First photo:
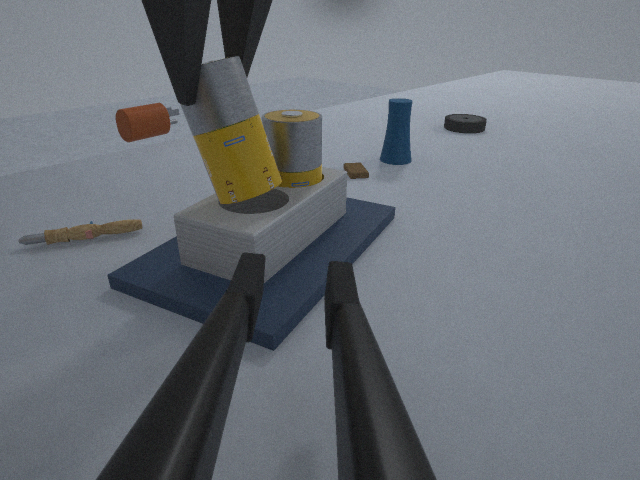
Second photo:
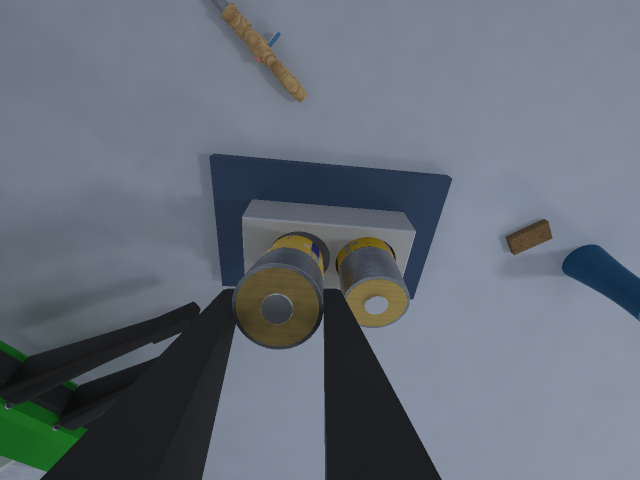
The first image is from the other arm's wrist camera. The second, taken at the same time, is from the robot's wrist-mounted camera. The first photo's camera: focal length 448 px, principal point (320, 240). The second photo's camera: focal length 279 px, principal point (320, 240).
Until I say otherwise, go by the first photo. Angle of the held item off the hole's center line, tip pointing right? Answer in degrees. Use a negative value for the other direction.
16
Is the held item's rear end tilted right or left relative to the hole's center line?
Left
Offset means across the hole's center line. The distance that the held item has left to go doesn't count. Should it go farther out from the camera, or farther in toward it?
Farther out from the camera, 2.3 mm.
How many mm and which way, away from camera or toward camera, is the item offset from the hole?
2.3 mm toward the camera.
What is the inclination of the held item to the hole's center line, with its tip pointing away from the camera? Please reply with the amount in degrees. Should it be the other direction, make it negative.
-10
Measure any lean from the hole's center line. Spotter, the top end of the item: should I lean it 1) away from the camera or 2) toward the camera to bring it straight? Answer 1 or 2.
2
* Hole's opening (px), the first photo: (254, 199)
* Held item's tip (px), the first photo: (250, 191)
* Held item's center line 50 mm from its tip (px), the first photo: (213, 91)
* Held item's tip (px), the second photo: (294, 263)
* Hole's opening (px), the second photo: (299, 258)
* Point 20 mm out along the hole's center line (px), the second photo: (297, 279)
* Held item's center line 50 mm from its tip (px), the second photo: (281, 296)
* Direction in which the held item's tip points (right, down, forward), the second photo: [0.01, -0.18, 0.98]
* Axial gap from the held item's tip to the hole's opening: 5.2 mm
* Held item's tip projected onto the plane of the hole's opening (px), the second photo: (295, 258)
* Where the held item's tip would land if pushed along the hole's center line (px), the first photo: (251, 201)
